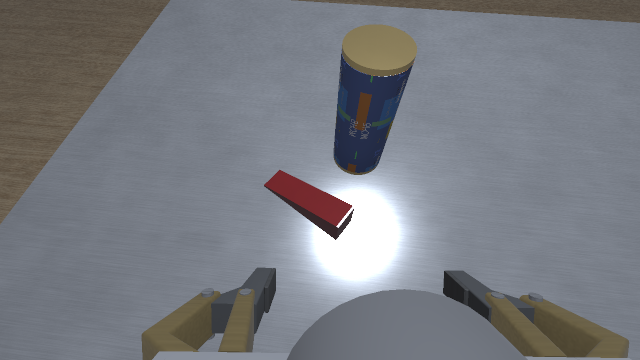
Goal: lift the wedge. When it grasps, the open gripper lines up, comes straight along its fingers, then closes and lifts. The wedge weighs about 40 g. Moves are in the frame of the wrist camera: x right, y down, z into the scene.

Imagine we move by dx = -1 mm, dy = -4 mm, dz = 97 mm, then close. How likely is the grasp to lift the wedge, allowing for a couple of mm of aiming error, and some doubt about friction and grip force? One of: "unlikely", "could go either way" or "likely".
unlikely

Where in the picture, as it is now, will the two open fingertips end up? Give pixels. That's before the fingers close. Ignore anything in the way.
[293, 233] and [390, 234]

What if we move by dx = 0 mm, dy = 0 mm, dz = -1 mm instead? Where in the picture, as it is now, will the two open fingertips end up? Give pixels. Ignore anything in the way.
[275, 280] and [444, 282]

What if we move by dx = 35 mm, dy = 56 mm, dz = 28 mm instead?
[339, 353] and [478, 355]

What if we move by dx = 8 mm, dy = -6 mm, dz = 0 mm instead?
[290, 268] and [458, 270]

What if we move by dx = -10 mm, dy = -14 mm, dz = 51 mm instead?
[273, 232] and [395, 234]

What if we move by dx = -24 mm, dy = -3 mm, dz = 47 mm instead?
[252, 249] and [377, 251]

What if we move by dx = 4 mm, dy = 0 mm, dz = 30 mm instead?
[290, 261] and [427, 263]

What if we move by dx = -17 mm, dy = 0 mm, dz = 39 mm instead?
[260, 257] and [390, 259]

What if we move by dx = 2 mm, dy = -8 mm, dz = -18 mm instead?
[273, 276] and [466, 279]
